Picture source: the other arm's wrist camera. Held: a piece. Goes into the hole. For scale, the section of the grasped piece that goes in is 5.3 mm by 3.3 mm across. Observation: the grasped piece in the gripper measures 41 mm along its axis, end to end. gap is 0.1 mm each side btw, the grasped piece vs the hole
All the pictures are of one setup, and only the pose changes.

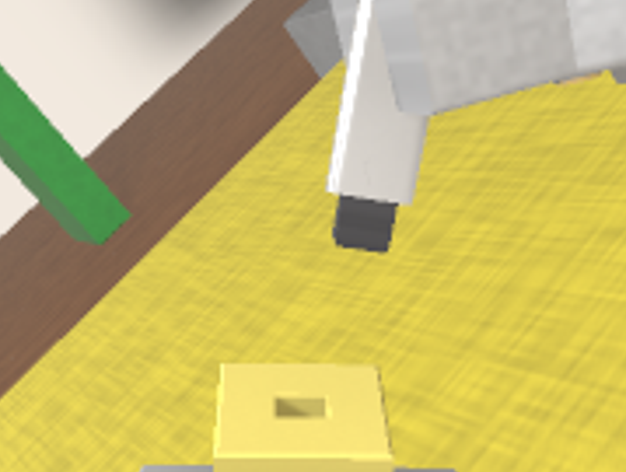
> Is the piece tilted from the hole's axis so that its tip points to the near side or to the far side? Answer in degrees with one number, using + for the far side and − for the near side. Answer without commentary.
-20
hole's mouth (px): (301, 405)

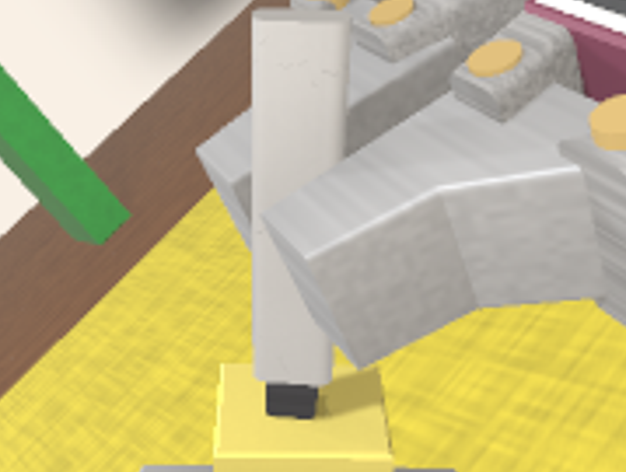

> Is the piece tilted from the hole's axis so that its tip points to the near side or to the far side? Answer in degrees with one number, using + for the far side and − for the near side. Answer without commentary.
0

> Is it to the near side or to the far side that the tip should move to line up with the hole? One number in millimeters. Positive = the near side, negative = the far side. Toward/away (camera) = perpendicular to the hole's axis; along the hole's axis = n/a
-1.0
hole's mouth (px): (301, 405)

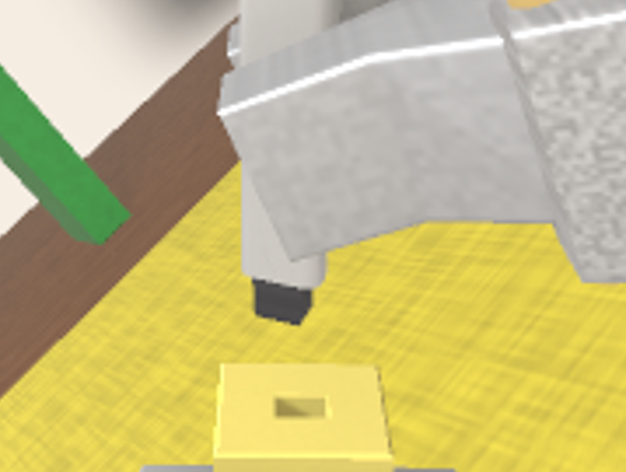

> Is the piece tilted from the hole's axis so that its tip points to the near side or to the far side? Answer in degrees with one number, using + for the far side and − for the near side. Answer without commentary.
3

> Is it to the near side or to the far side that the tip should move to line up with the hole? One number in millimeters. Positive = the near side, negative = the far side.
0.4
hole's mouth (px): (301, 405)

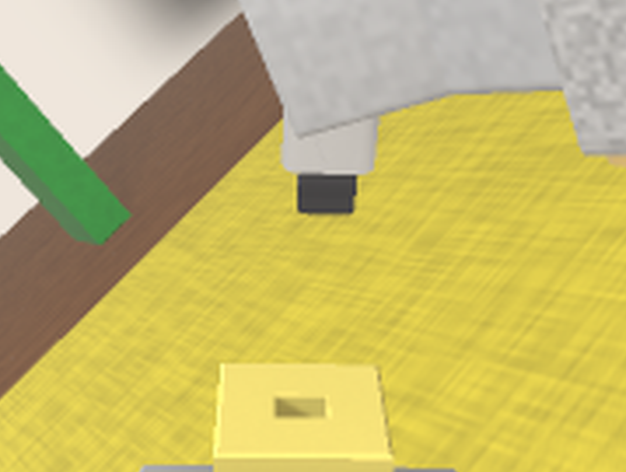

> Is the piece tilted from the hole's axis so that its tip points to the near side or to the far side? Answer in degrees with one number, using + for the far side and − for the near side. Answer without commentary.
11

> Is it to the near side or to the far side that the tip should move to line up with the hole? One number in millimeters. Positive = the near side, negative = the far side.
0.1
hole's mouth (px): (301, 405)

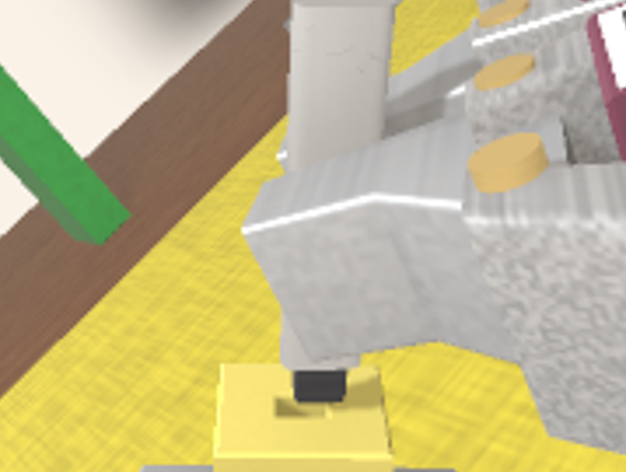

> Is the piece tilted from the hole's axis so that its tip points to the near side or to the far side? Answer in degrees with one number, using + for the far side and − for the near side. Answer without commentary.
3

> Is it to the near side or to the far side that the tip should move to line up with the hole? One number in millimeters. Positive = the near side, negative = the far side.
-0.4
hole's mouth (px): (301, 405)

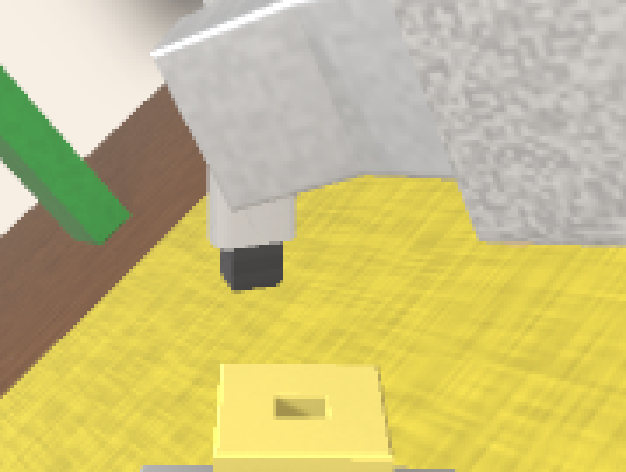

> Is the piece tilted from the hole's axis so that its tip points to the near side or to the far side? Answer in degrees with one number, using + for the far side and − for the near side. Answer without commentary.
-3

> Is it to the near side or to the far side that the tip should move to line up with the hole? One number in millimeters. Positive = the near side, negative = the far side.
-0.3
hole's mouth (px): (301, 405)

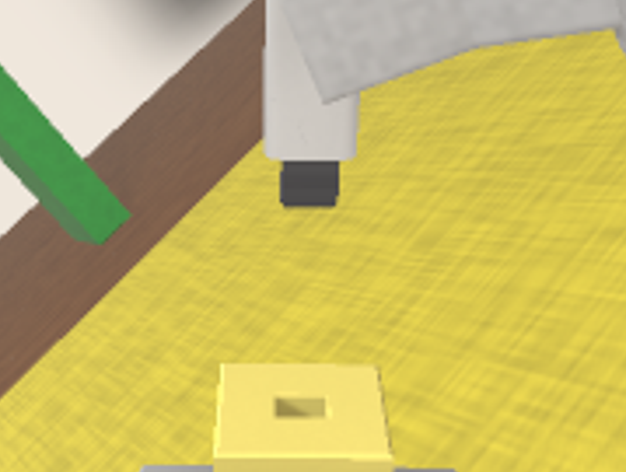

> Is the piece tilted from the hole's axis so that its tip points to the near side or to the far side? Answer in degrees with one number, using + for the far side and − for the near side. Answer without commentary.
0

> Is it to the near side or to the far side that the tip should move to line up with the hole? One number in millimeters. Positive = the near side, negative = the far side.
0.0
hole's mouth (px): (301, 405)

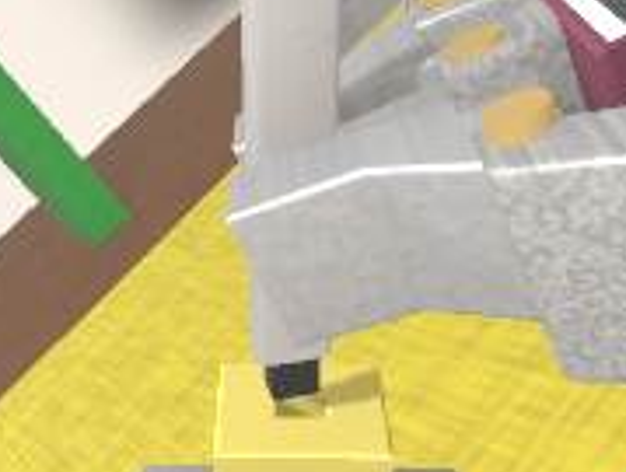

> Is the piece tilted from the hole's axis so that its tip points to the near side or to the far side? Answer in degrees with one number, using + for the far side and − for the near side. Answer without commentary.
0

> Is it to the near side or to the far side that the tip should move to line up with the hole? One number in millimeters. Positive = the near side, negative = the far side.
-0.5
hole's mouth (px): (301, 405)
